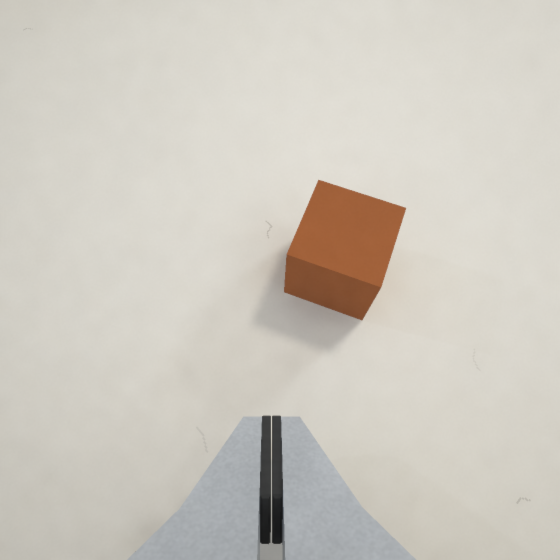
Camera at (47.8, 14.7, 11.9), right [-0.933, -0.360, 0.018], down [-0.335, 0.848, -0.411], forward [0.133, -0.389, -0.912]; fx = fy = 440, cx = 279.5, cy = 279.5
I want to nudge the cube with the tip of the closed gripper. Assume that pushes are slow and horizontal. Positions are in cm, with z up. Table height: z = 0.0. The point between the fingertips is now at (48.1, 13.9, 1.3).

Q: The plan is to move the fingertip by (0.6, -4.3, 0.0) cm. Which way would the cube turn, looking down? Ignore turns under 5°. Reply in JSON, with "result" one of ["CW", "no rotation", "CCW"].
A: {"result": "CW"}

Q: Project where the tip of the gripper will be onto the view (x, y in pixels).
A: (311, 271)

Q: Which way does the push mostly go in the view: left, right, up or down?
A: up

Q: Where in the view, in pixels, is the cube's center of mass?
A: (341, 252)

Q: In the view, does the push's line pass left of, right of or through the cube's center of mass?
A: Left of it
